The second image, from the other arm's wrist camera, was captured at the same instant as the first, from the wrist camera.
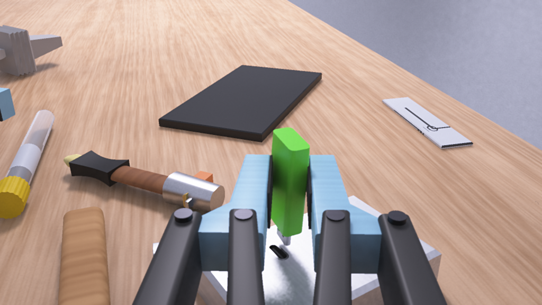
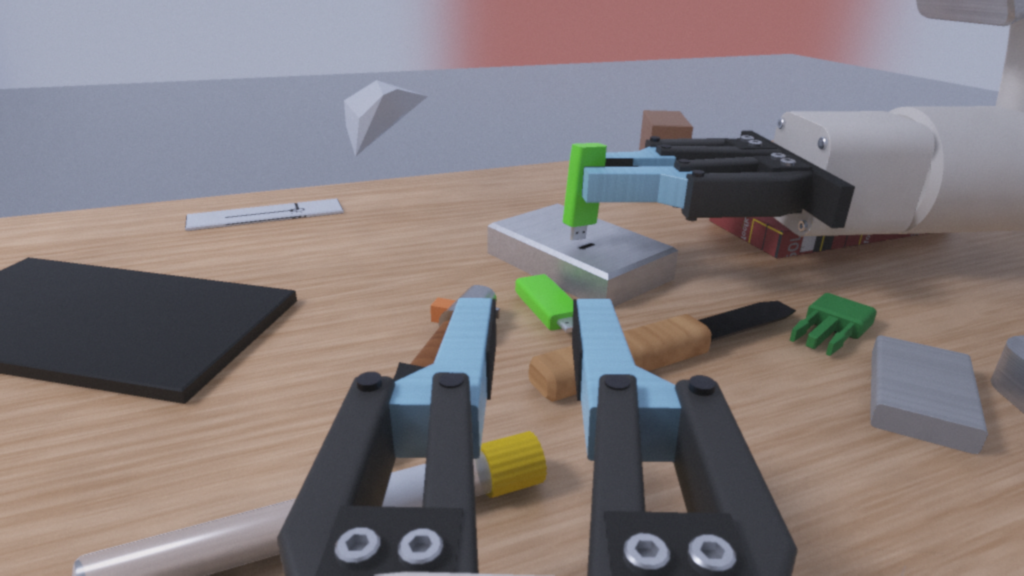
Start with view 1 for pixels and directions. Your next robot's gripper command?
Swing the gripped USB plug's tail end 3° left and 4° away from the camera, pivoting on its leading end. Turn it 9° counterclockwise, as seen from its tail end. Move the gripped USB plug 2 mm left and 4 mm toward the camera. Then push it straight in.
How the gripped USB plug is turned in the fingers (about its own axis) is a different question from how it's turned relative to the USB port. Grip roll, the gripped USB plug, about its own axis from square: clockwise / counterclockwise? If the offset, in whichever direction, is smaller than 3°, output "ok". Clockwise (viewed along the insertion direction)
Counterclockwise
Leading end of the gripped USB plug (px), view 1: (283, 238)
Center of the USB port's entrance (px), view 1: (277, 251)
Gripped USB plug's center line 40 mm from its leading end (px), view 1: (291, 139)
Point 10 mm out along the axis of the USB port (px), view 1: (277, 227)
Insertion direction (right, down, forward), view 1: [0.01, 0.90, 0.44]
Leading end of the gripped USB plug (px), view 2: (577, 238)
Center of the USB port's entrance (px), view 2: (586, 246)
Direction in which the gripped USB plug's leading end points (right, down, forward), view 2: [-0.08, 0.92, 0.39]
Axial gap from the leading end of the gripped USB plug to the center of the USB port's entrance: 3 mm
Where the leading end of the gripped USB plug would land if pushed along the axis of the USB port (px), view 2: (577, 244)
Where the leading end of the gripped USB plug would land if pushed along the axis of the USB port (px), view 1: (283, 245)
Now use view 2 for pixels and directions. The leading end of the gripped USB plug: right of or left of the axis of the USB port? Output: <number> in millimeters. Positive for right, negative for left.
-4
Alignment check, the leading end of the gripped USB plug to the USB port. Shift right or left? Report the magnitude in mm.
Right, 4 mm
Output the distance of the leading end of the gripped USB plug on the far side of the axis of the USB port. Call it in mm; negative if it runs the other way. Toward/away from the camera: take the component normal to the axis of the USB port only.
+1
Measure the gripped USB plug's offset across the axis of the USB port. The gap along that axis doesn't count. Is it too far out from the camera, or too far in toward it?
Too far out from the camera, 1 mm.
